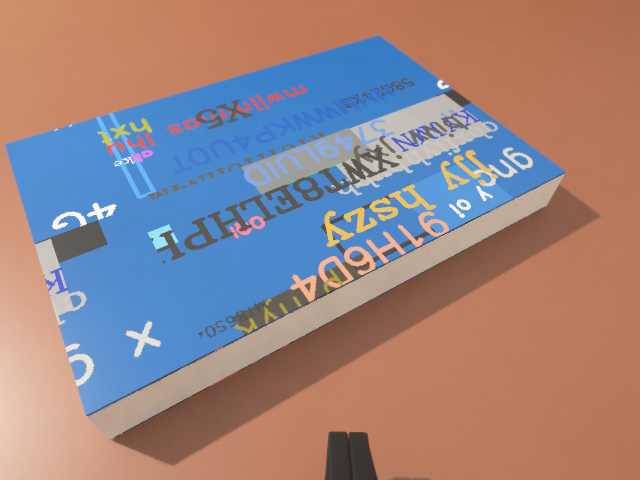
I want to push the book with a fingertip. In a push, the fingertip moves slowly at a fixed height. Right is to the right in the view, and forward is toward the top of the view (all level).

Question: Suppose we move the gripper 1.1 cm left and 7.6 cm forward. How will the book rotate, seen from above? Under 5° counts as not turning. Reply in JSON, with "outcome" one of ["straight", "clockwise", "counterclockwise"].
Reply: {"outcome": "straight"}
